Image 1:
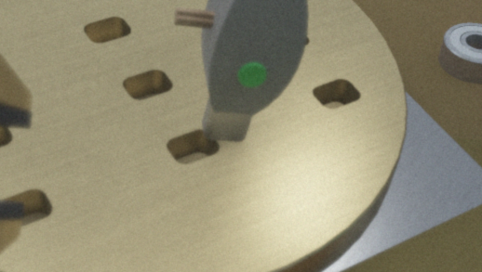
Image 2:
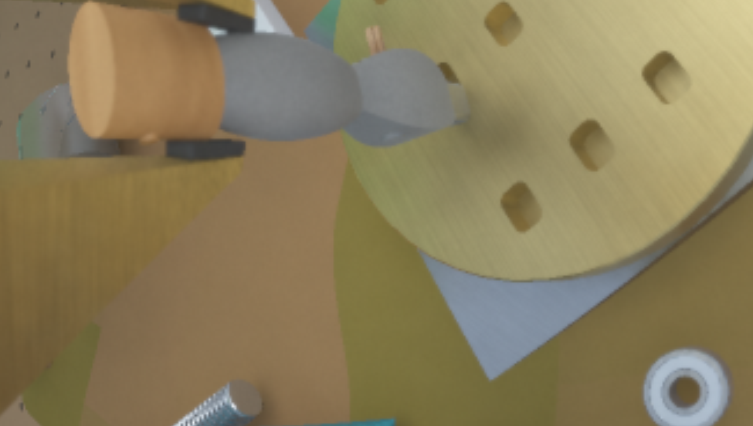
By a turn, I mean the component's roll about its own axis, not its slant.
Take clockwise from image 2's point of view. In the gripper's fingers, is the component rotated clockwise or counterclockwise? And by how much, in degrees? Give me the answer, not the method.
22 deg counterclockwise

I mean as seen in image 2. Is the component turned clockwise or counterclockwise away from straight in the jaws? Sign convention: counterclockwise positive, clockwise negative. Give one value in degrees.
22

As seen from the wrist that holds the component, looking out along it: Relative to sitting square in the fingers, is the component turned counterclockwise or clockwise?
counterclockwise
